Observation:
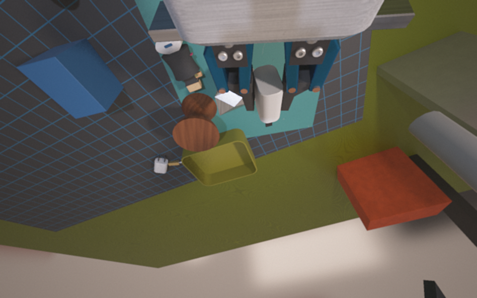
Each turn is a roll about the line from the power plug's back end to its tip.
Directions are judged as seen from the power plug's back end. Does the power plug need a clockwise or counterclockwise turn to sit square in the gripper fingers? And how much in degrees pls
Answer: clockwise, 17 degrees

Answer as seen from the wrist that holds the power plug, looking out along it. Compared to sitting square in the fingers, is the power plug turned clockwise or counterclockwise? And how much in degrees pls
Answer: counterclockwise, 17 degrees

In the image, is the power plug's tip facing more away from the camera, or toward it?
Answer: away
